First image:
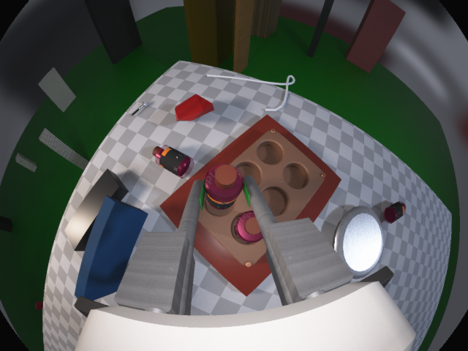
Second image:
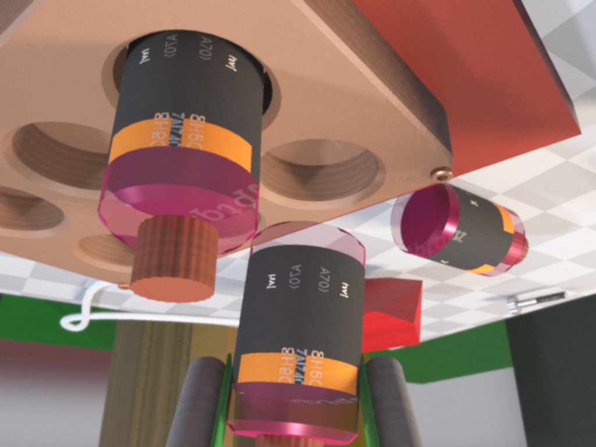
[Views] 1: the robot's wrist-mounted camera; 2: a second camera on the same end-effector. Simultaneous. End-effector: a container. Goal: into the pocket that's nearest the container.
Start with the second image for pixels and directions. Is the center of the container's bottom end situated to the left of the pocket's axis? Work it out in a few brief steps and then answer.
Leading end at [308, 242], pocket at [317, 178]
Gap along the axis ≈ 20.1 mm
Pushed straight in, it lands at [308, 178]
Its miss has a component of 9.0 px left
Scale that way ≈ 3.5 px/mm
Offset = 9.0 / 3.5 = 2.6 mm
Answer: Yes
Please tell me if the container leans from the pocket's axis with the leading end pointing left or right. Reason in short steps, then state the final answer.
Leading end at [308, 242]
30 mm back along its center line: [298, 355]
If it were straight, that would be at [310, 355]
The difference has a component of 11.9 px left
At about 4.1 px/mm, that's 11.9 / 4.1 = 2.9 mm
Its rear end leans asin(2.9 / 30) = 6° that way, so its leading end points right
Answer: Right
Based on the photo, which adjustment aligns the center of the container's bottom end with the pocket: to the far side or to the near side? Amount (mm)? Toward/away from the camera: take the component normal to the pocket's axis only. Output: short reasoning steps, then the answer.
The second image: leading end at [308, 242], pocket at [317, 178]
The first image: leading end at [221, 195], pocket at [219, 199]
Let g be the gap along the axis, d the offset away from the second image's camera, and s the offset to the right in the second image
s ≈ -2.6 mm
In the second image it looks 17.2 mm out along the axis: 0.86 g + 0.51 d + 0.01 s = 17.2
In the first image it looks 3.9 mm out along the axis: 0.22 g + 0.97 d + 0.11 s = 3.9
Solving: g = 20.2 mm, d = -0.3 mm
Answer: Far side, 0.3 mm
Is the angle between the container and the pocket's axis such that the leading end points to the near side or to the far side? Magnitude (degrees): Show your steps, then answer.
Leading end at [308, 242]
30 mm back along its center line: [298, 355]
If it were straight, that would be at [310, 355]
The difference has a component of 0.1 px to the near side
At about 0.86 px/mm, that's 0.1 / 0.86 = 0.1 mm
Its rear end leans asin(0.1 / 30) = 0° that way
Answer: 0 degrees
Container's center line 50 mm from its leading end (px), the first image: [224, 179]
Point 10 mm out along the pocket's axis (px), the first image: [219, 198]
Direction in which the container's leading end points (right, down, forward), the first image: [-0.13, 0.36, 0.93]
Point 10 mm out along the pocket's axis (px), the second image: [317, 209]
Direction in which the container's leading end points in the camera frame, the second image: [0.09, -0.90, 0.43]
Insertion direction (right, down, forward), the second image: [-0.01, -0.90, 0.43]
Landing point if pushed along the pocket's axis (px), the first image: [221, 199]
